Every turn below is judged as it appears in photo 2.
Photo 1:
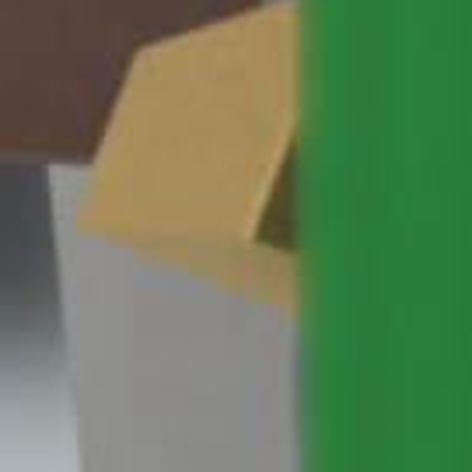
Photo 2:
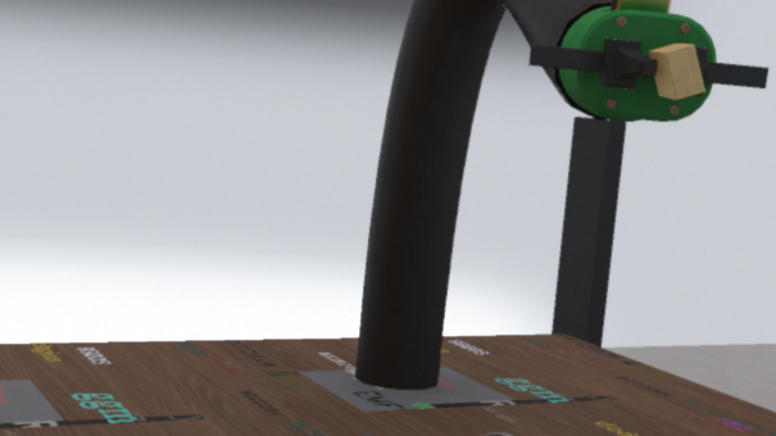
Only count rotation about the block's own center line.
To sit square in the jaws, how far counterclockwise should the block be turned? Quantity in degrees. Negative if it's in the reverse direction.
-22
